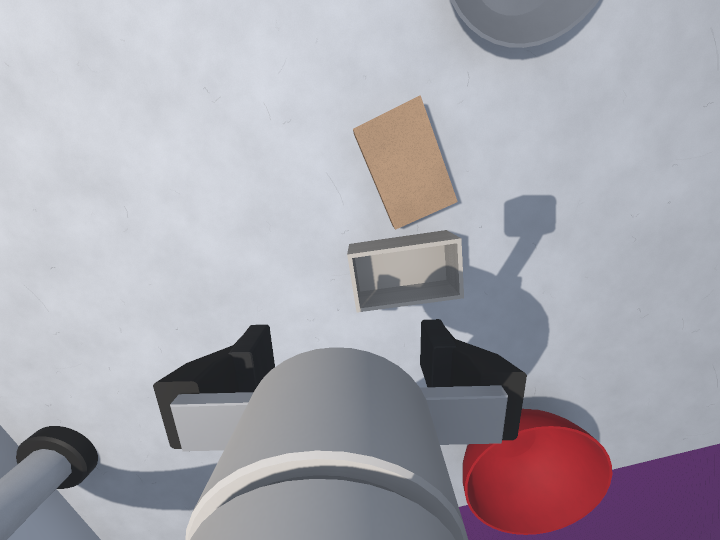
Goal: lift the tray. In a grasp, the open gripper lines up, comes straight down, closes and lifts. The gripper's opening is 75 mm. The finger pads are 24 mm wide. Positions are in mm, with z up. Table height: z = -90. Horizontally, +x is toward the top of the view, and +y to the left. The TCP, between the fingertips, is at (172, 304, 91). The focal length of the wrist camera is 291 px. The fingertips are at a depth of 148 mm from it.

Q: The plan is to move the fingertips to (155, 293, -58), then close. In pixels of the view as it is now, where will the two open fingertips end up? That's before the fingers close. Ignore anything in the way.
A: (327, 282) and (401, 280)

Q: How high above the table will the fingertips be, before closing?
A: 32 mm

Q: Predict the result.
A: It's held firmly, and lifts cleanly.
